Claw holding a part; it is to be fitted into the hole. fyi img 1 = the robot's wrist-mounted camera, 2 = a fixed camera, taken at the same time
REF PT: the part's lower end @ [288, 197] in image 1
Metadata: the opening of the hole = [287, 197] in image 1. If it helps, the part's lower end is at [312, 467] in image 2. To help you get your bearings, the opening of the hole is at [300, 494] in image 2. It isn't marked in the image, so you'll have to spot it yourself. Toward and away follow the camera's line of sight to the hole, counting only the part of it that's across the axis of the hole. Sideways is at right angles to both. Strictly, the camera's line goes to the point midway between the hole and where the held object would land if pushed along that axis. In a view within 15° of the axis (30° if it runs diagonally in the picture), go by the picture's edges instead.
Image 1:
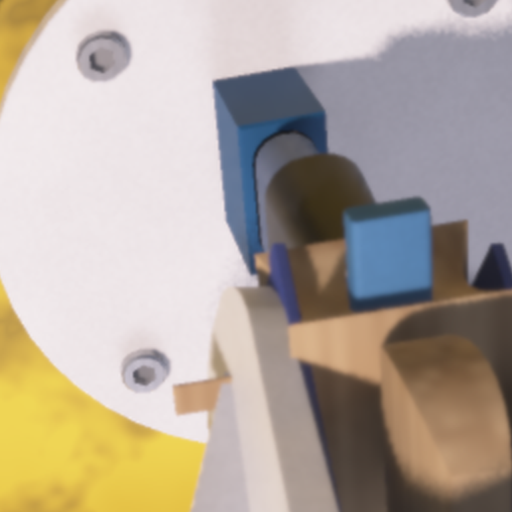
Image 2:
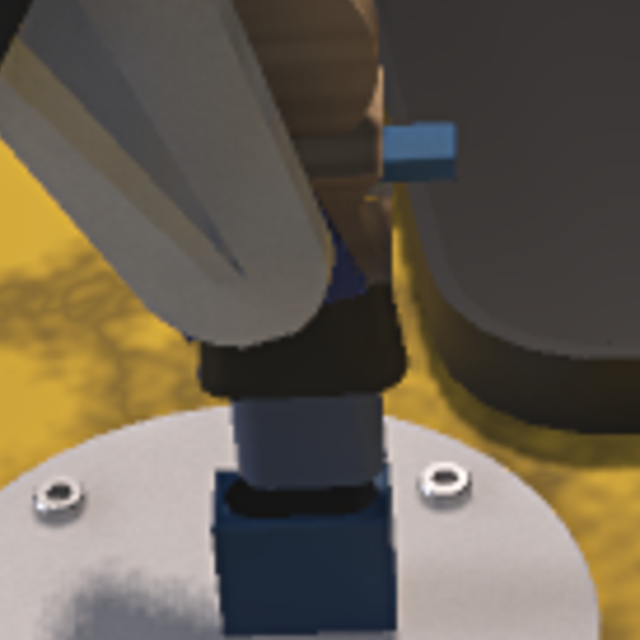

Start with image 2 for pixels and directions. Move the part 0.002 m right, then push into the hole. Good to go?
No. That move goes the wrong way. Move the part 0.002 m left. Then slide it straight in.
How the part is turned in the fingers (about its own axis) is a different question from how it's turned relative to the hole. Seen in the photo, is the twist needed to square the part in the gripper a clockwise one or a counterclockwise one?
It's a clockwise twist.
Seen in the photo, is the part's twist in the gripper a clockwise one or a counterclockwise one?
It's a counterclockwise twist.
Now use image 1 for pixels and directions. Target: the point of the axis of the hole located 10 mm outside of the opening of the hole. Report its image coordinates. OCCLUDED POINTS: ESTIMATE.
[307, 233]
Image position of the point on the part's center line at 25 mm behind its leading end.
[344, 300]
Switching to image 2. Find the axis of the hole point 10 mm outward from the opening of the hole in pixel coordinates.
[294, 424]
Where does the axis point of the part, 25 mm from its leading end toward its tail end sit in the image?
[294, 287]
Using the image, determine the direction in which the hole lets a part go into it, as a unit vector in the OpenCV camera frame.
[0.08, 0.83, 0.55]
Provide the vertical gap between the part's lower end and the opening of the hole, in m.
0.003
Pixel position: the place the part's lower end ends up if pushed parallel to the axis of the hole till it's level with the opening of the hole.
[314, 490]
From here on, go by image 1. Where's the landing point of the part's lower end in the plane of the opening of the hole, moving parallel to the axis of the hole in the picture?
[281, 186]
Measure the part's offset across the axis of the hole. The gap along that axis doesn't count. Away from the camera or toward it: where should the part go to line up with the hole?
Away from it
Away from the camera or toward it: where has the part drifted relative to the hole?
Toward it
